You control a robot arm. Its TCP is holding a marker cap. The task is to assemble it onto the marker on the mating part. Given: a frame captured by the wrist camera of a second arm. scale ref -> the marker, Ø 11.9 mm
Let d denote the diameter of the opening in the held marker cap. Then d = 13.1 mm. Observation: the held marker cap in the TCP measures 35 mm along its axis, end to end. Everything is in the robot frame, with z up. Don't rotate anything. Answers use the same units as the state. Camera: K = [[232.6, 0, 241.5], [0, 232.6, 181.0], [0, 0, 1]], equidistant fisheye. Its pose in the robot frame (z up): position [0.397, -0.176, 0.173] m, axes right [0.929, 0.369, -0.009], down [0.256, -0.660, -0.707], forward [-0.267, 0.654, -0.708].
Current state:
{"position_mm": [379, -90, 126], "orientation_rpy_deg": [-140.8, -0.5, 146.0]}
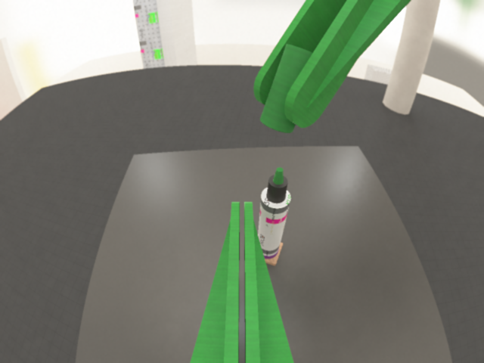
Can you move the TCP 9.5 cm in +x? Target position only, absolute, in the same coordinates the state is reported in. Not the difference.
[474, -90, 126]
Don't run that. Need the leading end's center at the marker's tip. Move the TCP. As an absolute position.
[382, -85, 97]
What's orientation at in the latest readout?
[-140.8, -0.5, 146.0]
